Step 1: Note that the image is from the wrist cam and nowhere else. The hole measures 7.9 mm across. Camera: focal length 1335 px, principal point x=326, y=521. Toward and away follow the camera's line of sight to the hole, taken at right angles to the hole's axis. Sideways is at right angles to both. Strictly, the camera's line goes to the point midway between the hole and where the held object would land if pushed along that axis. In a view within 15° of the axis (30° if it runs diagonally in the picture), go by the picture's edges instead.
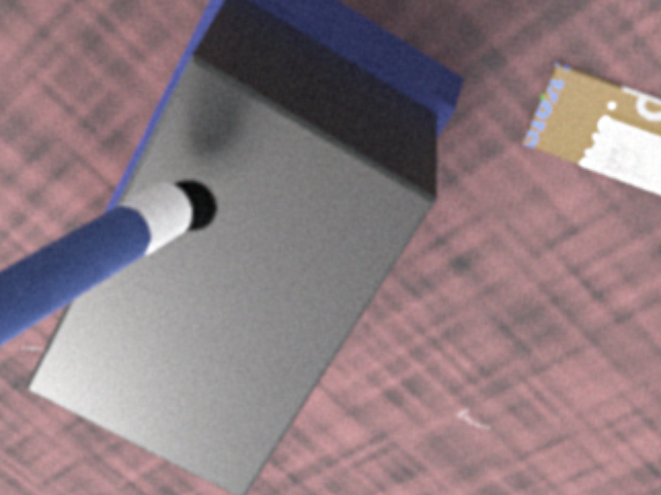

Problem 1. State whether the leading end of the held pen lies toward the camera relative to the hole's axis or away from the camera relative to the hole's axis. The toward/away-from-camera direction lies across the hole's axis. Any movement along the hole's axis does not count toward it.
Toward

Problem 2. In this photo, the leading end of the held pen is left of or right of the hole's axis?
Left

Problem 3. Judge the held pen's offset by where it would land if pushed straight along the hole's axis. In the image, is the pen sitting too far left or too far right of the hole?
Left

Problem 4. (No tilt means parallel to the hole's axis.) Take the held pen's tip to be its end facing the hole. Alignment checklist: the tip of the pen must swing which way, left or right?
left

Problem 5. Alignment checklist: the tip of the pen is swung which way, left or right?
right
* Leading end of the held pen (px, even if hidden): x=171, y=207
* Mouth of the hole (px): x=190, y=205
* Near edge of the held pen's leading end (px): x=177, y=191
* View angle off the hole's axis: 22°
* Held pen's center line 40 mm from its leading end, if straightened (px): x=113, y=329
